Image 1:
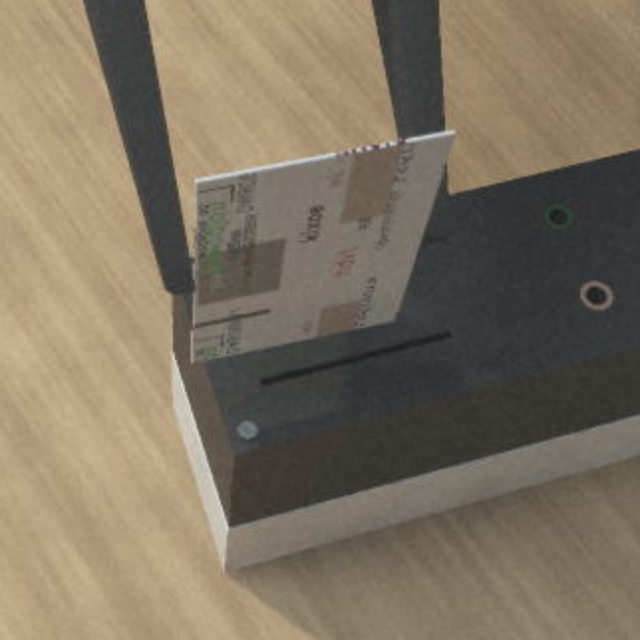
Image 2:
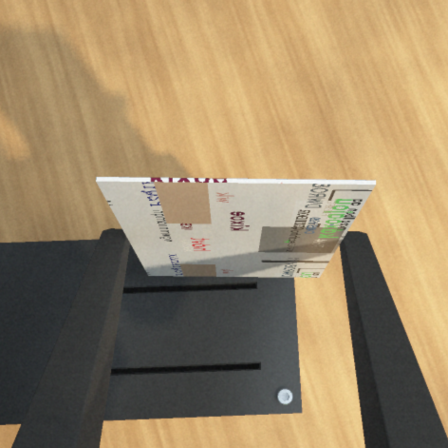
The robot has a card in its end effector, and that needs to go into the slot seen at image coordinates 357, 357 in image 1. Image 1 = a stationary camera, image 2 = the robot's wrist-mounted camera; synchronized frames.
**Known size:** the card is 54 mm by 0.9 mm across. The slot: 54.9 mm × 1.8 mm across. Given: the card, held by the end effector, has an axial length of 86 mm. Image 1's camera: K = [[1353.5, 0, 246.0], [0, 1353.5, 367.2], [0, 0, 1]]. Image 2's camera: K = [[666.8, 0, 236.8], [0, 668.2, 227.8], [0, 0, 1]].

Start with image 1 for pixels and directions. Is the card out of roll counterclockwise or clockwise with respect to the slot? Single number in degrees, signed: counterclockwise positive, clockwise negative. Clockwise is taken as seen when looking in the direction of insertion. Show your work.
Across its leading end, its midline runs from (197, 361) to (389, 320)
Matched to the slot, that would run from (198, 365) to (387, 316)
So it's rolled about 3° clockwise
=> -3

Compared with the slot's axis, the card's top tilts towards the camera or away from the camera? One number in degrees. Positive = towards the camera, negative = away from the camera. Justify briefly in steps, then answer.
If it were straight, the card would be seen about 28° from end-on
It's seen about 26° from end-on
Its top leans 28 - 26 = 2° towards the camera, so its leading end points away from the camera
=> 2

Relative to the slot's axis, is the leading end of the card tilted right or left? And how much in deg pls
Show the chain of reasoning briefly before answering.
Leading end at (294, 340)
50 mm back along its center line: (311, 244)
If it were straight, that would be at (309, 237)
The difference has a component of 3.2 px right
At about 4.46 px/mm, that's 3.2 / 4.46 = 0.7 mm
Its top leans asin(0.7 / 50) = 1° that way, so its leading end points left
=> 1 degree left

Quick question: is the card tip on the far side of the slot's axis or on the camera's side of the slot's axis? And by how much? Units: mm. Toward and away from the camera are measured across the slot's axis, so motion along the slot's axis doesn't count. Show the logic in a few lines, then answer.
Leading end at (294, 340), slot at (357, 357)
Gap along the axis ≈ 20.5 mm
Pushed straight in, it lands at (289, 375)
Its miss has a component of 31.3 px towards the camera
Scale that way ≈ 3.27 px/mm
Offset = 31.3 / 3.27 = 9.6 mm
=> 9.6 mm to the camera's side

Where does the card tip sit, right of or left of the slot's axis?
left

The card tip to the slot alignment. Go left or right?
right
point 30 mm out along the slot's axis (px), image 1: (370, 303)
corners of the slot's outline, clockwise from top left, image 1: (262, 378), (448, 330), (450, 336), (264, 384)
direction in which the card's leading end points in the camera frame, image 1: [-0.04, 0.41, 0.91]
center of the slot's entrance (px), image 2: (176, 288)
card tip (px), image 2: (234, 275)
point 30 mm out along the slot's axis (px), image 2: (168, 272)
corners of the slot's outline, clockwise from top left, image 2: (98, 288), (254, 282), (254, 288), (98, 293)
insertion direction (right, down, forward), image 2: [-0.01, 0.24, 0.97]
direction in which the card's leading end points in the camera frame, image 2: [-0.01, 0.28, 0.96]
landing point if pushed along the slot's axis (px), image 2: (233, 285)

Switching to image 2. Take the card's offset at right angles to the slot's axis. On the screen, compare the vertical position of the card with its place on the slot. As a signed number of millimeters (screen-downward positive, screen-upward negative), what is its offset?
-0.9 mm

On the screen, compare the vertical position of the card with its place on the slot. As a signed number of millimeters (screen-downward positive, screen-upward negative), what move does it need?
+0.9 mm

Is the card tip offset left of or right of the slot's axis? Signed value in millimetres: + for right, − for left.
19.8
